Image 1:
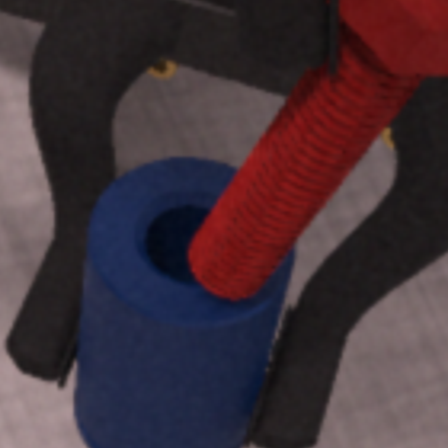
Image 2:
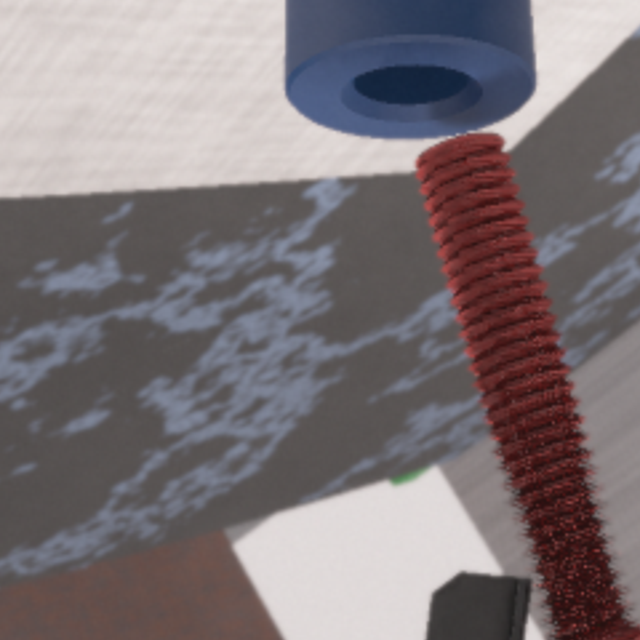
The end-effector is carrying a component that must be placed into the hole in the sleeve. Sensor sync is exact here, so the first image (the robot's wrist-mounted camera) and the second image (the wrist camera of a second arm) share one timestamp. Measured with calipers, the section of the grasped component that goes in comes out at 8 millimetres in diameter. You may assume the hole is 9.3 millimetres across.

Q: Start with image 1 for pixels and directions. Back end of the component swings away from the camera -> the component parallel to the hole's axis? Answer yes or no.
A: Yes
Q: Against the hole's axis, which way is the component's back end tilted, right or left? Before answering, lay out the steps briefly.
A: Leading end at (227, 262)
30 mm back along its center line: (353, 88)
If it were straight, that would be at (273, 49)
The difference has a component of 85.9 px right
At about 12.61 px/mm, that's 85.9 / 12.61 = 6.8 mm
Its back end leans asin(6.8 / 30) = 13° that way, so its leading end points left
Answer: Right
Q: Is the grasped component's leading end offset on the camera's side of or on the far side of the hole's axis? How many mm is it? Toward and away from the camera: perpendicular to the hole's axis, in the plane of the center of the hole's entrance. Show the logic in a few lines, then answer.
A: Image 1: leading end at (227, 262), hole at (193, 237)
Image 2: leading end at (458, 149), hole at (411, 94)
Let g be the gap along the axis, d the offset away from image 1's camera, and s the offset to the right in image 1
s ≈ 3.7 mm
In image 1 it looks -1.8 mm out along the axis: 0.59 g + 0.81 d - 0.02 s = -1.8
In image 2 it looks 4.6 mm out along the axis: 0.92 g - 0.4 d - 0.01 s = 4.6
Solving: g = 3.1 mm, d = -4.4 mm
Answer: 4.4 mm to the camera's side
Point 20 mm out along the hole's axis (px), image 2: (417, 339)
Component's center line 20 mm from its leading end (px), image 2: (524, 383)
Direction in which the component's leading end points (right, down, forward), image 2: [-0.22, -0.89, 0.39]
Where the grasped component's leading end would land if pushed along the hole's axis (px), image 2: (457, 114)
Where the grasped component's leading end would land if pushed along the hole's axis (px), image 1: (223, 281)
